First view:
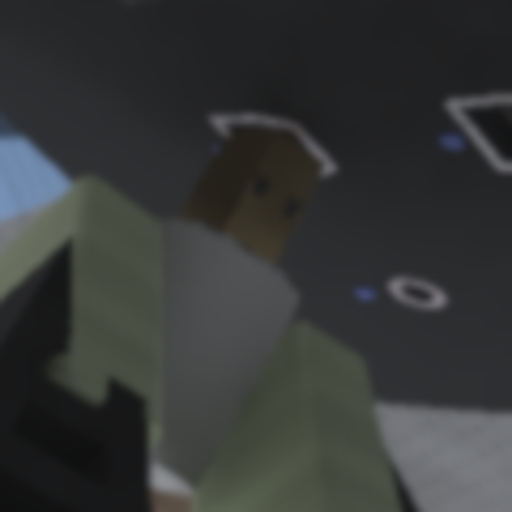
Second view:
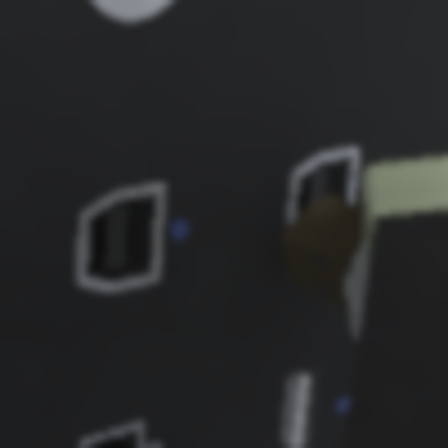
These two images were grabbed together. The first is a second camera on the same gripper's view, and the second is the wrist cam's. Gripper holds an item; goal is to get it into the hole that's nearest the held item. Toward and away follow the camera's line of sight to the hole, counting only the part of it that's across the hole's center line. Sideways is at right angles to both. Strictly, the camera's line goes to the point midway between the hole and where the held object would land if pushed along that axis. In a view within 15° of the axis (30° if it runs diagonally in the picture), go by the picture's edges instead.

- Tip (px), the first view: (281, 151)
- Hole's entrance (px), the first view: (277, 148)
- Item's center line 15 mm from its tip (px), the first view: (204, 290)
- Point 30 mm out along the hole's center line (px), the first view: (127, 421)
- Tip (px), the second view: (308, 240)
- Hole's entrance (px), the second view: (322, 197)
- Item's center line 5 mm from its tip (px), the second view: (342, 255)
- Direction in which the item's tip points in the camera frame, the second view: [-0.70, -0.27, 0.67]
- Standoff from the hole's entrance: 2.8 mm
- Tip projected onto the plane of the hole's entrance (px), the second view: (291, 231)
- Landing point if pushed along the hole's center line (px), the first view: (293, 127)
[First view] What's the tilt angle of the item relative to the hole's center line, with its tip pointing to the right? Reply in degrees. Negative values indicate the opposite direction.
+1
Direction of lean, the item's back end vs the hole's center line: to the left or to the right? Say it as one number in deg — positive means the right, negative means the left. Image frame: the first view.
-1
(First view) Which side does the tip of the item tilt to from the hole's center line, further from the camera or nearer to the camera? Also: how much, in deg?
2 degrees nearer
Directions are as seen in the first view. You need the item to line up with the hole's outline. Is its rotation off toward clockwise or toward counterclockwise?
It's off toward counterclockwise.
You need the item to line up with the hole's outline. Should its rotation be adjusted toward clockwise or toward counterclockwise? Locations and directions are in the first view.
It should be adjusted toward clockwise.
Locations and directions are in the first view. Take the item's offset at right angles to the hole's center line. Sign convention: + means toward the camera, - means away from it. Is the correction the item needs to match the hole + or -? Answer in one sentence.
The correction is -.
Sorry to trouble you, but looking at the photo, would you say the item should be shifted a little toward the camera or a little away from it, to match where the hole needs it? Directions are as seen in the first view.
away
